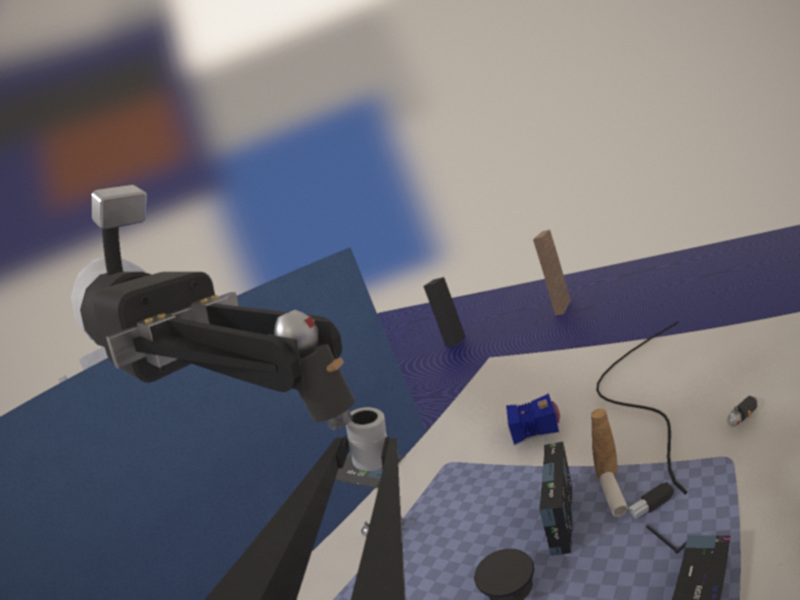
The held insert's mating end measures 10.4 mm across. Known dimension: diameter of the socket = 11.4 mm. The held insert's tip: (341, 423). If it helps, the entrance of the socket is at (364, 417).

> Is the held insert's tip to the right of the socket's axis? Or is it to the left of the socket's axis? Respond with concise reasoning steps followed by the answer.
Tip at (341, 423), socket at (364, 417)
Gap along the axis ≈ 2.0 mm
Pushed straight in, it lands at (342, 427)
Its miss has a component of 23.6 px to the left
Scale that way ≈ 2.41 px/mm
Offset = 23.6 / 2.41 = 9.8 mm
=> left
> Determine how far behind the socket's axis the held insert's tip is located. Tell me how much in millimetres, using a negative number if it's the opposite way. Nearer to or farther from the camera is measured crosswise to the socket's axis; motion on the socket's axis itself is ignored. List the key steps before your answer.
Tip at (341, 423), socket at (364, 417)
Gap along the axis ≈ 2.0 mm
Pushed straight in, it lands at (342, 427)
Its miss has a component of 6.7 px toward the viewer
Scale that way ≈ 1.3 px/mm
Offset = 6.7 / 1.3 = 5.2 mm
=> -5.2
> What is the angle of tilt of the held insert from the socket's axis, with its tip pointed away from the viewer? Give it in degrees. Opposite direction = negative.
-12
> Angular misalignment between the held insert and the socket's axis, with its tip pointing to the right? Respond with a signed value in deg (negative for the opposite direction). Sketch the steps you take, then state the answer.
Tip at (341, 423)
30 mm back along its center line: (307, 358)
If it were straight, that would be at (330, 356)
The difference has a component of 23.7 px to the left
At about 2.6 px/mm, that's 23.7 / 2.6 = 9.1 mm
Its back end leans asin(9.1 / 30) = 18° that way, so its tip points to the right
=> 18
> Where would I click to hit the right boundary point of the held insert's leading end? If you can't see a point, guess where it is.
(352, 418)
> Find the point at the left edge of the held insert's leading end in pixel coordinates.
(330, 428)
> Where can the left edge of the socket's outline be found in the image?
(351, 419)
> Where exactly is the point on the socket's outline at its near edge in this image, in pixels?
(366, 424)
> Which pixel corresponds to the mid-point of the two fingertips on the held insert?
(318, 355)
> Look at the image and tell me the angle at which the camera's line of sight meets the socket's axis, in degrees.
57°
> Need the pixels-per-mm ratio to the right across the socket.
2.4
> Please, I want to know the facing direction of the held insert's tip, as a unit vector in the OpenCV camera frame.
[0.41, 0.91, 0.11]
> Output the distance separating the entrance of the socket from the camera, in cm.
16.2 cm
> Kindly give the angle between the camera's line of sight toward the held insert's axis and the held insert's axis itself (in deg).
71°
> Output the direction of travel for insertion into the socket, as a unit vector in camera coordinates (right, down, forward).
[0.08, 0.96, 0.27]
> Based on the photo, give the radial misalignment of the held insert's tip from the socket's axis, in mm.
11.0 mm
